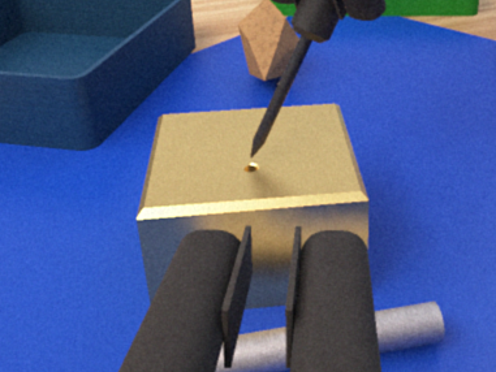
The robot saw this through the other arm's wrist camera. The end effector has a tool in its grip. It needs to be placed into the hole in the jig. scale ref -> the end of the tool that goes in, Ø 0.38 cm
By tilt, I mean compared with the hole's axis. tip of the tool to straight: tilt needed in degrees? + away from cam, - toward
+13°
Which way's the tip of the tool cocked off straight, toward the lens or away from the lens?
Toward
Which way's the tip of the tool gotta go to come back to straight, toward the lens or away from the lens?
Away
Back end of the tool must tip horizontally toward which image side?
Left
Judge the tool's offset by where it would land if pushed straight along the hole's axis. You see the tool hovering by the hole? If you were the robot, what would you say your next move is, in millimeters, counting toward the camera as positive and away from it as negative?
+2.3 mm
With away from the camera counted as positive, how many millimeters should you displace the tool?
-2.3 mm
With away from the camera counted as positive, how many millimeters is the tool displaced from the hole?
2.3 mm
